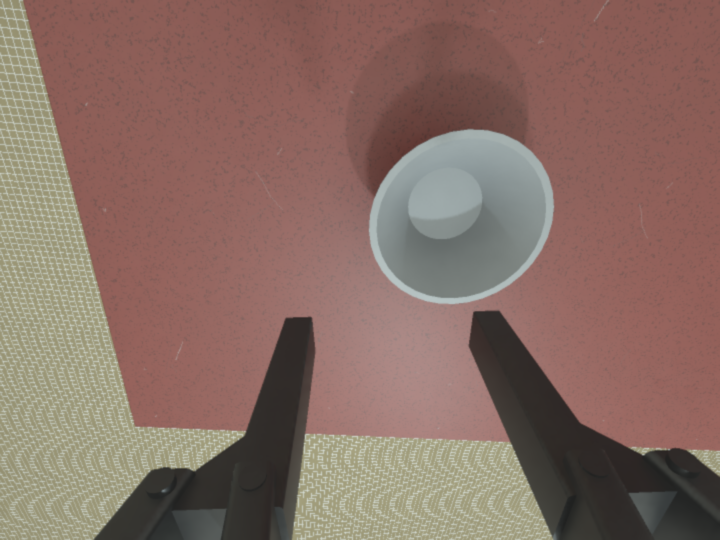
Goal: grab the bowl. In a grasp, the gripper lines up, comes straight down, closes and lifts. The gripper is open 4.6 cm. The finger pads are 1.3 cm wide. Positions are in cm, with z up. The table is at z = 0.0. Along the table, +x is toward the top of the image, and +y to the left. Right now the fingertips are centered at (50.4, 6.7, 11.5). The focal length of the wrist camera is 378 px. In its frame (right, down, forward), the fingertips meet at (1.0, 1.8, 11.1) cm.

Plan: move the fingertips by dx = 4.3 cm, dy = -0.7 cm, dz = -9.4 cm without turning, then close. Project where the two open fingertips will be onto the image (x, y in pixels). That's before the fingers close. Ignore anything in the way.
(341, 134) and (440, 132)

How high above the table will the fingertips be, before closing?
2.1 cm

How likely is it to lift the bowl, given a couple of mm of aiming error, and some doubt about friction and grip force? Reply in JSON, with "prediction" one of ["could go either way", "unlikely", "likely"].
{"prediction": "unlikely"}

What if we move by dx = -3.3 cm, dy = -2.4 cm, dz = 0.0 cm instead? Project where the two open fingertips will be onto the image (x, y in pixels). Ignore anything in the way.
(390, 412) and (527, 407)

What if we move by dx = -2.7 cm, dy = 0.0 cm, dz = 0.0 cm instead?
(318, 402) and (459, 397)

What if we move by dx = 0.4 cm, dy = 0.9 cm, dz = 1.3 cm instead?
(274, 352) and (453, 346)

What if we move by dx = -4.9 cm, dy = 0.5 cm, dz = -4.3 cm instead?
(317, 365) and (419, 362)

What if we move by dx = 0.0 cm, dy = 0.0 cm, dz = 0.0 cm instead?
(314, 335) and (470, 329)

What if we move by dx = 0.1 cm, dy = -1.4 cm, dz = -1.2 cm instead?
(361, 308) and (504, 303)

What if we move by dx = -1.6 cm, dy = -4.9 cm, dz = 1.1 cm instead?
(485, 401) and (643, 396)

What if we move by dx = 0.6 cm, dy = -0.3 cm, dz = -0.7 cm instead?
(325, 304) and (477, 299)
